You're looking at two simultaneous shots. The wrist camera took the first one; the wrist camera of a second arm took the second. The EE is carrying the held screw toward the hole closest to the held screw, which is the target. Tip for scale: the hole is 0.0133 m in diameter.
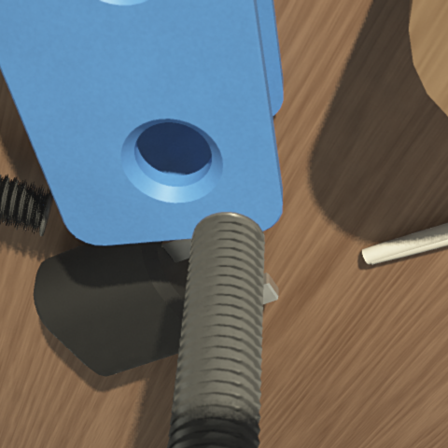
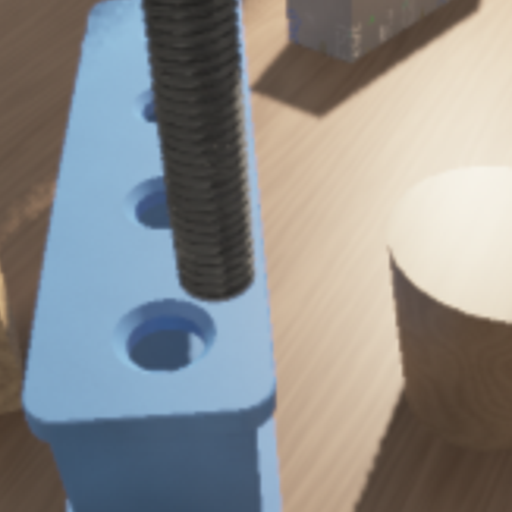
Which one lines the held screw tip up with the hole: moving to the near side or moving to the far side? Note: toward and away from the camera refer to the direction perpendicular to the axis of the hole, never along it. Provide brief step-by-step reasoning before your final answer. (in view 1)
View 1: tip at (228, 238), hole at (172, 162)
View 2: tip at (216, 277), hole at (163, 334)
Let g be the gap along the axis, d the offset away from view 1's camera, and s the offset to the right in view 1
s ≈ 10.6 mm
In view 1 it looks 10.0 mm out along the axis: 0.6 g + 0.8 d - 0.05 s = 10.0
In view 2 it looks 7.2 mm out along the axis: 0.71 g - 0.64 d - 0.28 s = 7.2
Solving: g = 15.6 mm, d = 1.4 mm
So: Near side
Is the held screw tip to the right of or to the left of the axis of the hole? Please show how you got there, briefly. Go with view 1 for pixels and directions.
Tip at (228, 238), hole at (172, 162)
Gap along the axis ≈ 15.6 mm
Pushed straight in, it lands at (233, 178)
Its miss has a component of 62.4 px right
Scale that way ≈ 5.86 px/mm
Offset = 62.4 / 5.86 = 10.6 mm
So: Right
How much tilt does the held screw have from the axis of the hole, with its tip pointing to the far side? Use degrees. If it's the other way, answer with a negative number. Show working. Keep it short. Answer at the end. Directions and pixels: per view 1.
Tip at (228, 238)
30 mm back along its center line: (217, 386)
If it were straight, that would be at (217, 385)
The difference has a component of 1.7 px to the far side
At about 4.55 px/mm, that's 1.7 / 4.55 = 0.4 mm
Its rear end leans asin(0.4 / 30) = 1° that way, so its tip points to the near side
So: -1
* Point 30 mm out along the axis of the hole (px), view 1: (152, 286)
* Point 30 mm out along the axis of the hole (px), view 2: (140, 187)
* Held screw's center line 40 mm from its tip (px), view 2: (193, 40)
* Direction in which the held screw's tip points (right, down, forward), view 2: [0.06, 0.70, 0.71]
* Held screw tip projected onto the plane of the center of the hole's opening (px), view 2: (224, 349)
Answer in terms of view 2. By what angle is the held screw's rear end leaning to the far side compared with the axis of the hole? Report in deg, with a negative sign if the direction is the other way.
-1
